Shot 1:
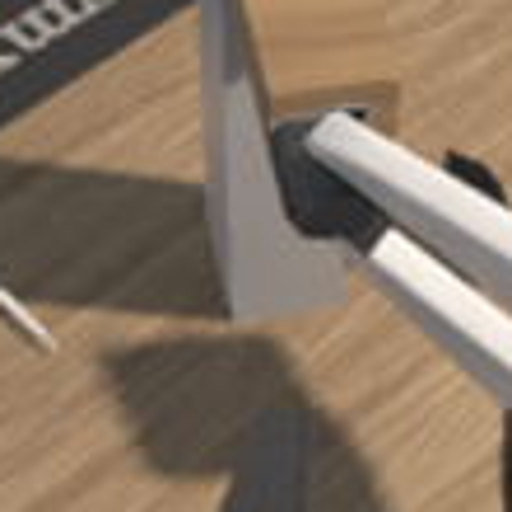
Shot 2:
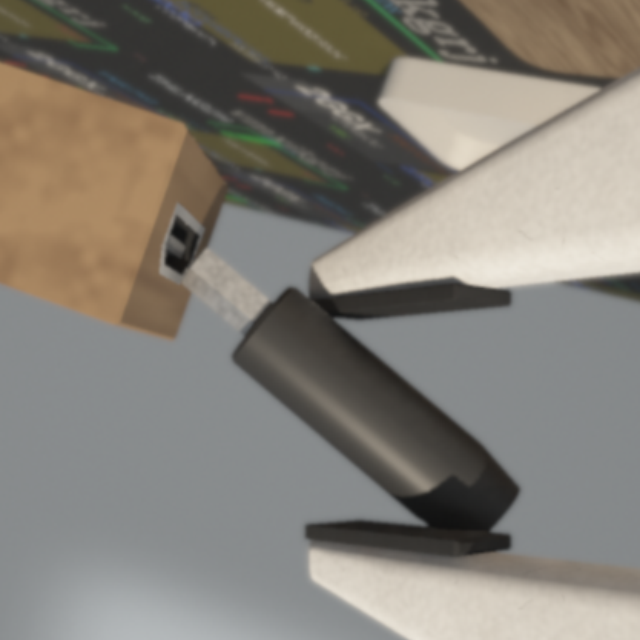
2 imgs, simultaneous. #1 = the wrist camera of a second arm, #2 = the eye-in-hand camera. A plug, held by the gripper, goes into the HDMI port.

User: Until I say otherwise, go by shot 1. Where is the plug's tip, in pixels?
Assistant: (303, 121)

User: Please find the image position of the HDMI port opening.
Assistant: (335, 116)

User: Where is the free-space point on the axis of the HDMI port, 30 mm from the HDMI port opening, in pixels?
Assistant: (367, 227)

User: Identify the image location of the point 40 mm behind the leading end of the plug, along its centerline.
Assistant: (334, 218)

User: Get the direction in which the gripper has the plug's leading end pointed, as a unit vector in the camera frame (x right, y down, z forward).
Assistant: [-0.20, -0.57, 0.79]

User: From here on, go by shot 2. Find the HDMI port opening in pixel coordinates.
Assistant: (180, 247)

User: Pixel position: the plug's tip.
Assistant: (198, 269)

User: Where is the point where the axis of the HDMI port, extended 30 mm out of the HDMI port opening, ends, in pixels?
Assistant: (463, 346)

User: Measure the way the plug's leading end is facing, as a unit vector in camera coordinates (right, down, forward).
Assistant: [-0.76, -0.65, 0.05]

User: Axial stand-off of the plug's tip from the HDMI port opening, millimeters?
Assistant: 1.1 mm

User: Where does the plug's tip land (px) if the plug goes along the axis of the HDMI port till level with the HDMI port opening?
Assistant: (188, 266)

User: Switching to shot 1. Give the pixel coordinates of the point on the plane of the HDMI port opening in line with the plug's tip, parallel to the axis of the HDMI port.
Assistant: (302, 117)

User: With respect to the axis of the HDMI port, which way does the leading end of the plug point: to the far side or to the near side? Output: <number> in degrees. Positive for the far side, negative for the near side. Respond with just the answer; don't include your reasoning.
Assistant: 20.6

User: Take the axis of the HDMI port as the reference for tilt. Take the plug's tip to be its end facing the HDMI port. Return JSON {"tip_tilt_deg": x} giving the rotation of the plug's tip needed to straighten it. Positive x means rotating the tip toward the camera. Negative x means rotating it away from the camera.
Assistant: {"tip_tilt_deg": 20.6}

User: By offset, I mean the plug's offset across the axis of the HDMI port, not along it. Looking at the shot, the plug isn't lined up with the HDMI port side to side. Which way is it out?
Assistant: Left

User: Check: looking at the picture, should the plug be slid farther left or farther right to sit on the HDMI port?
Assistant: Farther right

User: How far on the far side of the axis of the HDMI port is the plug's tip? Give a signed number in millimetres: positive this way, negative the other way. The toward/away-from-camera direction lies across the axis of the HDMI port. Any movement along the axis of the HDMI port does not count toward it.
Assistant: -2.6

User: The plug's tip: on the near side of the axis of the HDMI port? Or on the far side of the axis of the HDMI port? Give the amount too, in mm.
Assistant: Near side, 2.6 mm

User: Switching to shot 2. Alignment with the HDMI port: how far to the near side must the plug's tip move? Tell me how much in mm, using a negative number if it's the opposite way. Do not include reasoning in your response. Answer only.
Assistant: 6.9
